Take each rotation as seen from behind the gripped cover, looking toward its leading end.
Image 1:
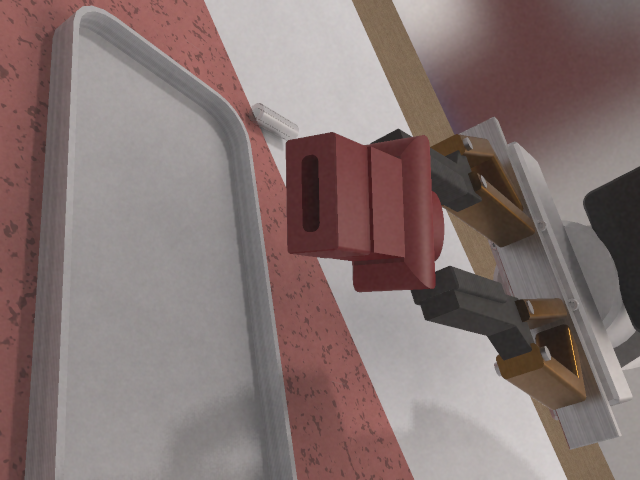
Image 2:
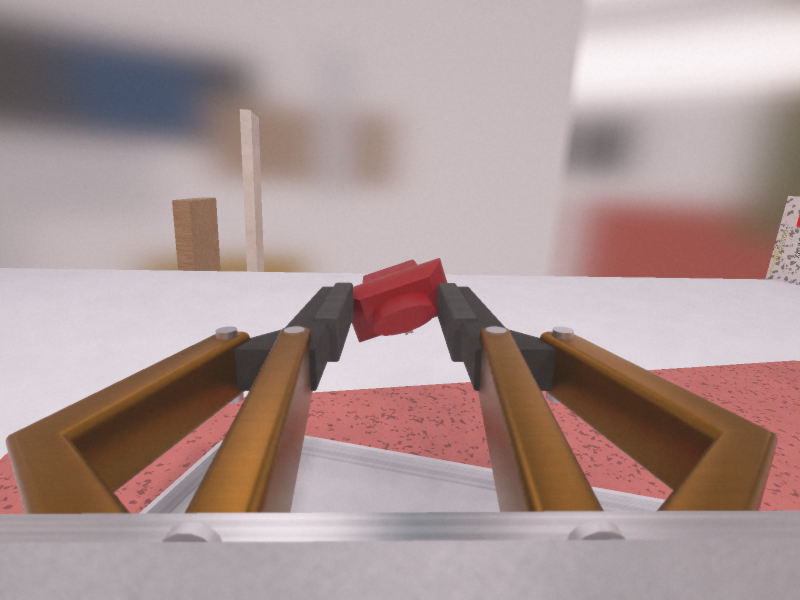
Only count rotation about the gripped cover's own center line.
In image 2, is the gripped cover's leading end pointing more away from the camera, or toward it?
Away
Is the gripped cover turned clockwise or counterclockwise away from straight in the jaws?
Counterclockwise
